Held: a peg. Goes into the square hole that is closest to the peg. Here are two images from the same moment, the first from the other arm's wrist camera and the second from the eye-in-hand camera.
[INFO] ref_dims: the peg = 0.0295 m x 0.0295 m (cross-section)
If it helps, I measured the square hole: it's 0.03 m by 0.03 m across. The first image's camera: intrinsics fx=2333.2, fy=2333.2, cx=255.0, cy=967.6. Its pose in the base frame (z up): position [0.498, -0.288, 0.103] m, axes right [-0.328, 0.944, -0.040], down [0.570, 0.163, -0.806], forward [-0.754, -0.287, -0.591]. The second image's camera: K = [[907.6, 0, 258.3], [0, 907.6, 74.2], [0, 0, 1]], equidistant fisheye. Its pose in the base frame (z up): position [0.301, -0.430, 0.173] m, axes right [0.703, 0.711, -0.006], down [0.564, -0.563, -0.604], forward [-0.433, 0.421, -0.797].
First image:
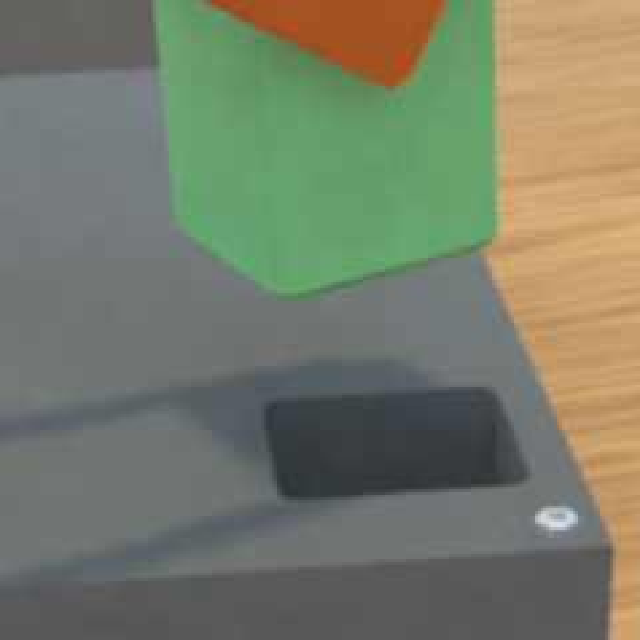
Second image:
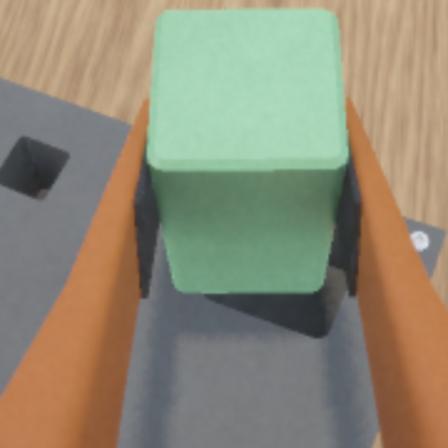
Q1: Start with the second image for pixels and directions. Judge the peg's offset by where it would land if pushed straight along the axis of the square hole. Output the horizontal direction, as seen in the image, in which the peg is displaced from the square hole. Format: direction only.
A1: left

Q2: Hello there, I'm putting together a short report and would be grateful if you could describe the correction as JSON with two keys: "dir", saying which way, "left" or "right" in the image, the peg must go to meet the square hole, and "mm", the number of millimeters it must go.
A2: {"dir": "right", "mm": 8.1}

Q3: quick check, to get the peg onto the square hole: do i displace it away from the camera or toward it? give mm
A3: away from the camera, 3.1 mm

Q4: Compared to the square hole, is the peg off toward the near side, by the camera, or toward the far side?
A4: Toward the near side, 3.1 mm.

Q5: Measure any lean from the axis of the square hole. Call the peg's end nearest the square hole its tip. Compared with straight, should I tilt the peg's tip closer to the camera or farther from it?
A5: Closer to the camera.

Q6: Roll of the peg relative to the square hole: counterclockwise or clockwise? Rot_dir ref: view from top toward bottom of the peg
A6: Counterclockwise

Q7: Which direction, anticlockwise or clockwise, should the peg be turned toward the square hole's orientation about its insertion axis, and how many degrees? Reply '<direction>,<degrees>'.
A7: clockwise,23
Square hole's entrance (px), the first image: (391, 440)
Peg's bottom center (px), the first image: (335, 238)
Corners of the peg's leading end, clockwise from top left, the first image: (183, 231), (378, 179), (493, 245), (286, 303)
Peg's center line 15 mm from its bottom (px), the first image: (327, 110)
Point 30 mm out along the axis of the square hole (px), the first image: (390, 195)
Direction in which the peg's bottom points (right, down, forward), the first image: [0.08, 0.78, 0.62]
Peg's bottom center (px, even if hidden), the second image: (248, 226)
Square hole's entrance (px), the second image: (285, 262)
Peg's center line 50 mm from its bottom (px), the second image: (247, 92)
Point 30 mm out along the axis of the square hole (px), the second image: (288, 197)
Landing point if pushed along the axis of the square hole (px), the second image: (249, 274)
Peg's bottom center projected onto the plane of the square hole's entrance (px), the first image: (338, 423)
